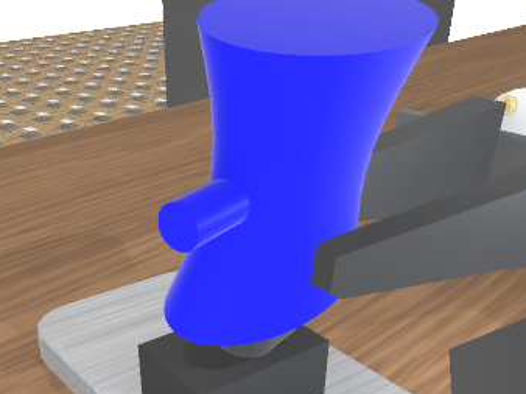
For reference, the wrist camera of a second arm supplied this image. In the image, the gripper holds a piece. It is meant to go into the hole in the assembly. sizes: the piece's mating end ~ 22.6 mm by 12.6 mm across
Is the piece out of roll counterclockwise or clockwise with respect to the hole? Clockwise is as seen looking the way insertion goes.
counterclockwise
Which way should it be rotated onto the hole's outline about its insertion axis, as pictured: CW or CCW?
CW
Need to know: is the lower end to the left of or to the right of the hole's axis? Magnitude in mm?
4.6 mm right
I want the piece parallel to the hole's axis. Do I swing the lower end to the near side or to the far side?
near side
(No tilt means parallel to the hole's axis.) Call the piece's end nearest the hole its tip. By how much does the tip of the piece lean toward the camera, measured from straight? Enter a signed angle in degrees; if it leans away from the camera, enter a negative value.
-7.1°
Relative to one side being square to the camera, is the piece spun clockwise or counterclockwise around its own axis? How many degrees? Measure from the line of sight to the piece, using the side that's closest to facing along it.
26.1° clockwise
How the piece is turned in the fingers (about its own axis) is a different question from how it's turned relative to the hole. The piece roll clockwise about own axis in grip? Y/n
no
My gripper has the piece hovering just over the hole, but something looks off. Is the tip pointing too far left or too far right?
Too far left.
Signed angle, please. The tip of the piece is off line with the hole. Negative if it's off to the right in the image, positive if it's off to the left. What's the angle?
9.0°
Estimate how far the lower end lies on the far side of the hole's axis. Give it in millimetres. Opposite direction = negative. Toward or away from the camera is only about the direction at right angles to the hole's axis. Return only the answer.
3.7
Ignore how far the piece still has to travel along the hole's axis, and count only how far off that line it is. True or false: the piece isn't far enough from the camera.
False
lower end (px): x=257, y=327
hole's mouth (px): x=234, y=342
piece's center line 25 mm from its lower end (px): x=282, y=219
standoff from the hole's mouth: 1.4 mm
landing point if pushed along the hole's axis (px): x=256, y=333
